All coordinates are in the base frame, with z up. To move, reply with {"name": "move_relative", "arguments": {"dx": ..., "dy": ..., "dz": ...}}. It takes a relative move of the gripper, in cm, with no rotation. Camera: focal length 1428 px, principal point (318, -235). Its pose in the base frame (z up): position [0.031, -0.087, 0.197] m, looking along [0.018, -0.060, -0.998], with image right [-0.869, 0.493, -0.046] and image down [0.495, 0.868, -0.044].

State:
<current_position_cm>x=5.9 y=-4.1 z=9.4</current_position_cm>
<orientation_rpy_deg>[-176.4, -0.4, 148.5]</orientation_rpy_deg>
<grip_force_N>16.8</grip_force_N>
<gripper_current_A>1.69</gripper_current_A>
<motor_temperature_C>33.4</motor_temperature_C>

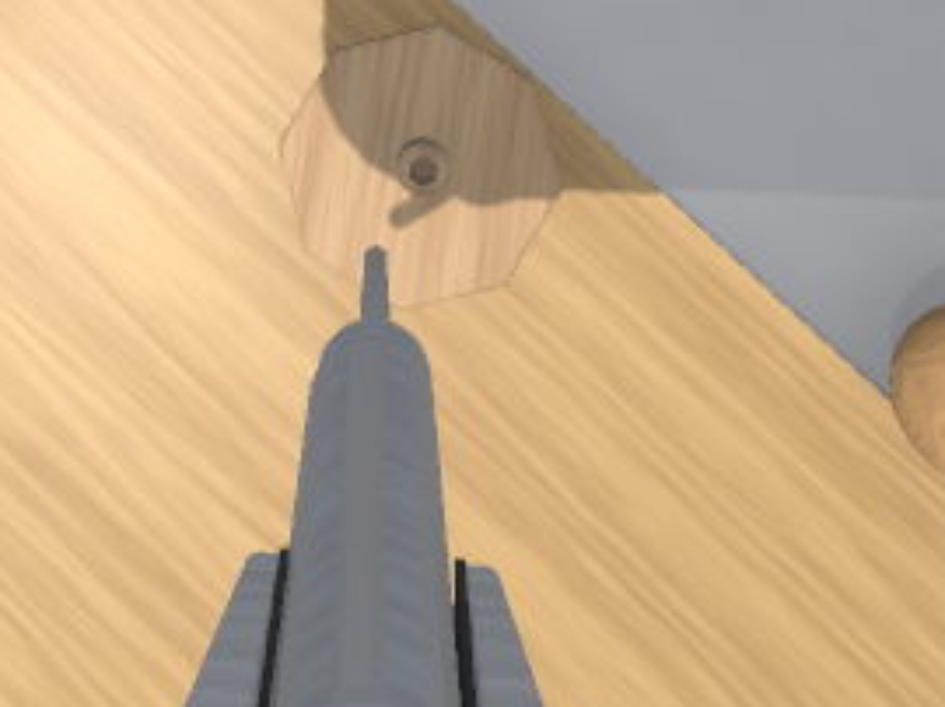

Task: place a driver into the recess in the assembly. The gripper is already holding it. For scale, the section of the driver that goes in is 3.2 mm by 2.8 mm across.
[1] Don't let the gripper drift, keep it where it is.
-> {"name": "move_relative", "arguments": {"dx": 0.0, "dy": 0.0, "dz": 0.0}}
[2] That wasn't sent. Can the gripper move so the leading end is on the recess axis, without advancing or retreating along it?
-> {"name": "move_relative", "arguments": {"dx": -1.0, "dy": -0.5, "dz": 0.0}}
